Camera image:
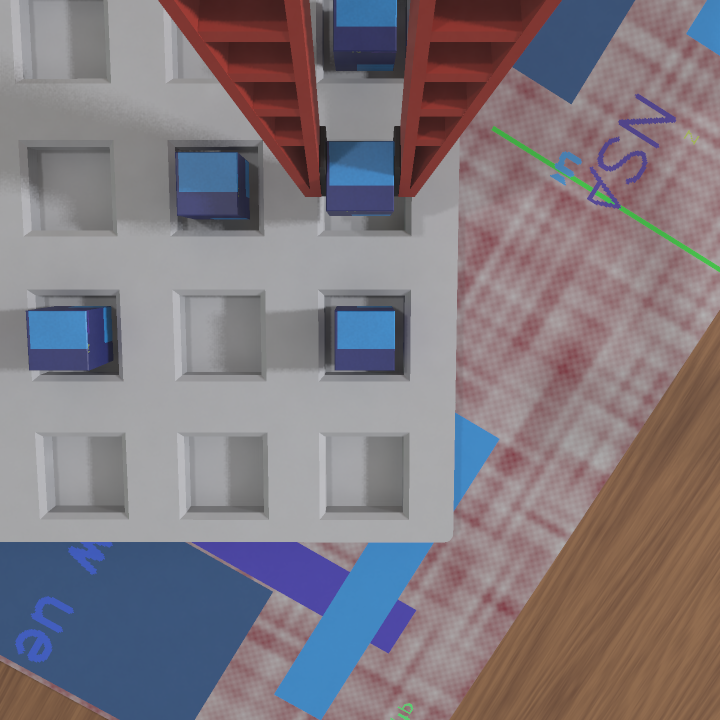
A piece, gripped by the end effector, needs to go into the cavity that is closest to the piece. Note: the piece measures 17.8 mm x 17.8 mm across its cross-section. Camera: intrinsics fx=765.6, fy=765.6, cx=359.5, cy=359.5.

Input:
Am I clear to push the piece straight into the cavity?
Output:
Yes. It's lined up and straight, so slide it straight in.

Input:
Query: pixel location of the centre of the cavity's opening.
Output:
(364, 188)

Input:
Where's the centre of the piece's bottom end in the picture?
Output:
(359, 184)

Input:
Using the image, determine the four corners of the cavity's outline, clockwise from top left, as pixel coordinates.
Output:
(322, 145), (406, 145), (405, 230), (323, 230)

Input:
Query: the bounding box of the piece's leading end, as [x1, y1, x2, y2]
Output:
[329, 153, 390, 216]

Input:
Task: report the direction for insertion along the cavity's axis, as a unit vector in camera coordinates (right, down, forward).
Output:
[0.00, -0.13, 0.99]

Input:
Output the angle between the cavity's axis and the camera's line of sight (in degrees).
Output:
5.1°

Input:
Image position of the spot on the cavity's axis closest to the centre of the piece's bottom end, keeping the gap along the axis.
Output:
(364, 184)

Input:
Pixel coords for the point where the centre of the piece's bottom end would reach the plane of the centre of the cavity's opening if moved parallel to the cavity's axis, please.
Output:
(360, 188)
